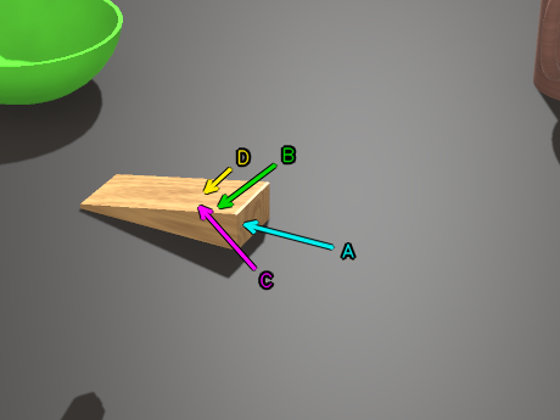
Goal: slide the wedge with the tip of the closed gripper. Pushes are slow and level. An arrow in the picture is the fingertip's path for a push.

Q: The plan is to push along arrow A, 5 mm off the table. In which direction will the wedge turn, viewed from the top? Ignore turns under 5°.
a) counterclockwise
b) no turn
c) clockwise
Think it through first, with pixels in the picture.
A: The push goes from (331, 247) to (245, 224).
In the picture, it goes mostly left.
The center of mass is at (194, 206). Projected to the push's height, it's at (194, 211).
The push's line passes through the center of mass.
Pushing left, through the center of mass, slides it with almost no turn.
Answer: b
